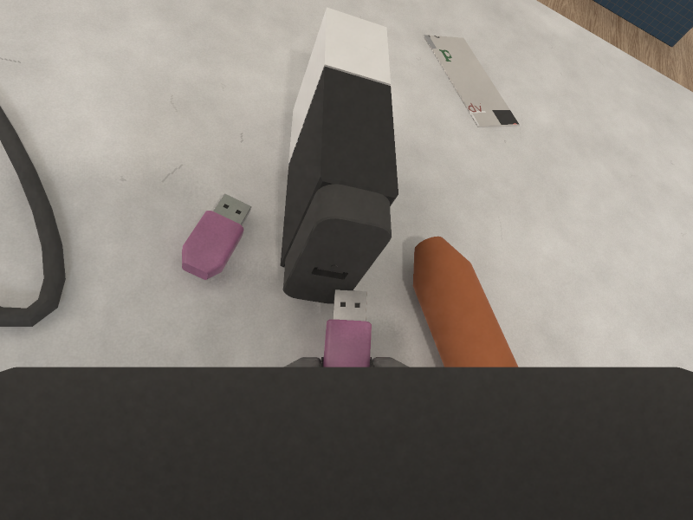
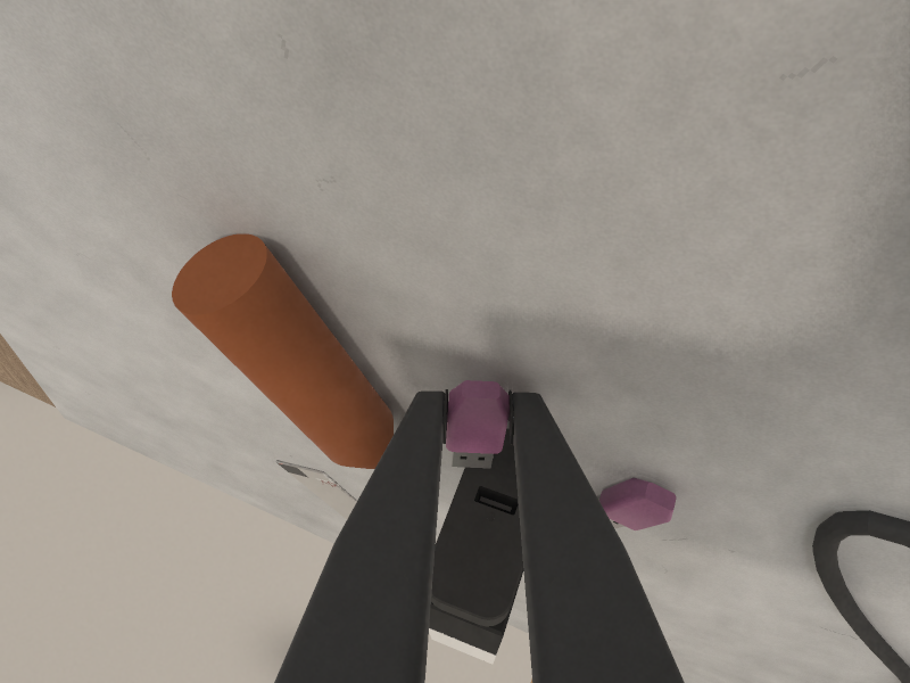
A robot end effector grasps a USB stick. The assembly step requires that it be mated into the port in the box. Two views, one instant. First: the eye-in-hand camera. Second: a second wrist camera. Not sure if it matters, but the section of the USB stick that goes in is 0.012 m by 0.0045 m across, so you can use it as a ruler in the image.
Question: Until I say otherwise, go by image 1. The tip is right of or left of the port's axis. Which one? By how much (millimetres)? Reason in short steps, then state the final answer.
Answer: Tip at [351, 292], port at [329, 273]
Gap along the axis ≈ 1.2 mm
Pushed straight in, it lands at [351, 289]
Its miss has a component of 21.5 px right
Scale that way ≈ 2.74 px/mm
Offset = 21.5 / 2.74 = 7.8 mm
Answer: Right, 7.8 mm
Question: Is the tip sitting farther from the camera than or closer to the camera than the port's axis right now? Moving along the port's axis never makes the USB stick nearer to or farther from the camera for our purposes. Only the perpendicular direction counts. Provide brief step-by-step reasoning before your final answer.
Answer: Image 1: tip at [351, 292], port at [329, 273]
Image 2: tip at [471, 461], port at [496, 500]
Let g be the gap along the axis, d the offset away from image 1's camera, and s the offset to the right in image 1
s ≈ 7.9 mm
In image 1 it looks 6.8 mm out along the axis: 0.86 g + 0.51 d - 0.01 s = 6.8
In image 2 it looks 10.3 mm out along the axis: 0.3 g + 0.95 d - 0.11 s = 10.3
Solving: g = 1.3 mm, d = 11.4 mm
Answer: Farther
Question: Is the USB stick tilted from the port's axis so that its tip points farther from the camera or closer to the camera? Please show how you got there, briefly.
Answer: Tip at [351, 292]
20 mm back along its center line: [347, 344]
If it were straight, that would be at [351, 342]
The difference has a component of 3.9 px farther from the camera
At about 1.11 px/mm, that's 3.9 / 1.11 = 3.5 mm
Its back end leans asin(3.5 / 20) = 10° that way, so its tip points closer to the camera
Answer: Closer
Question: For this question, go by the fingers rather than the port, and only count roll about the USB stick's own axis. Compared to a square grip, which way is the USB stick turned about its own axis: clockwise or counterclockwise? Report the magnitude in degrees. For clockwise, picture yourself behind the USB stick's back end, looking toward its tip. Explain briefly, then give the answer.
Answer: Across its tip, its midline runs from [335, 291] to [367, 293]
Square in the fingers, that would run from [335, 291] to [367, 293]
So it's rolled about 0°
Answer: 0°
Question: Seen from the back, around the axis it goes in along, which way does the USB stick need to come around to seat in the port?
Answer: Clockwise
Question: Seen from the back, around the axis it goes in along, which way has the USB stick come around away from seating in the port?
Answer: Counterclockwise
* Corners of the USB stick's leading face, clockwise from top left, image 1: [334, 289], [367, 291], [366, 294], [335, 293]
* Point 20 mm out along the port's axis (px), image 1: [328, 324]
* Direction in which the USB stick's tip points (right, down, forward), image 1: [0.06, -0.92, 0.38]
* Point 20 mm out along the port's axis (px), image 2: [499, 478]
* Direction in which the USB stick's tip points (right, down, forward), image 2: [-0.05, 0.65, 0.76]
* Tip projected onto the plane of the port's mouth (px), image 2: [471, 462]
